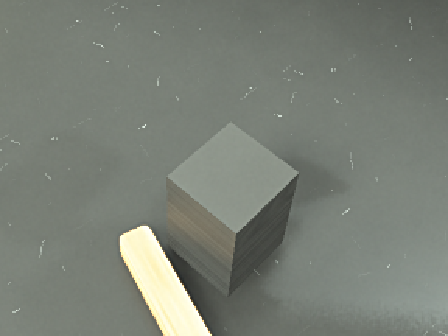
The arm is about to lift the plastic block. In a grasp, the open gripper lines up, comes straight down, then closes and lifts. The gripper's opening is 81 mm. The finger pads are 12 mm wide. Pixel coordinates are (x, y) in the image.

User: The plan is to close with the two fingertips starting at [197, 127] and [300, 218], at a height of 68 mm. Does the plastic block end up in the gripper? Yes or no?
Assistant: Yes
